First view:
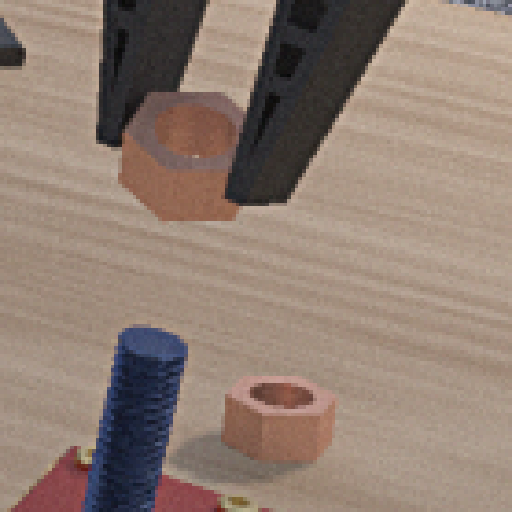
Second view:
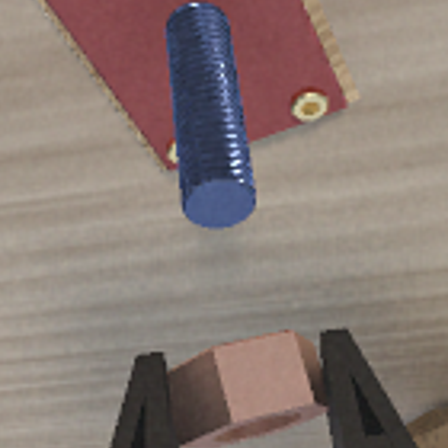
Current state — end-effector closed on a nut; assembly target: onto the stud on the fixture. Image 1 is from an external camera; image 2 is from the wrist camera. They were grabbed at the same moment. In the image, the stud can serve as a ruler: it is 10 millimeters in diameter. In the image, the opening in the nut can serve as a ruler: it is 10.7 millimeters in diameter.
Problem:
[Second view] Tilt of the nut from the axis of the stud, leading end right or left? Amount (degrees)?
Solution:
left, 8°
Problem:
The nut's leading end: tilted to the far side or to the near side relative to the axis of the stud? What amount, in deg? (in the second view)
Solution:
near side, 19°
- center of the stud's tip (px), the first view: (153,340)
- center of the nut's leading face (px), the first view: (188,182)
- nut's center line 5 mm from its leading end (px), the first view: (192,152)
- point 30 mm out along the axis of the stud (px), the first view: (198,130)
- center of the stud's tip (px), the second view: (219,206)
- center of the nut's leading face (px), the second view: (238,356)
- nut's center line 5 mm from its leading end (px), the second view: (250,398)
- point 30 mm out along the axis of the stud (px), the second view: (245,412)
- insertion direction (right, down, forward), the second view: [-0.10, -0.79, 0.60]
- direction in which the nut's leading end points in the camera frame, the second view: [-0.26, -0.91, 0.31]
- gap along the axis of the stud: 22.8 mm
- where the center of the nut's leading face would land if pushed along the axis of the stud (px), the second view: (219,206)
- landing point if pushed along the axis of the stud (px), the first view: (154,340)
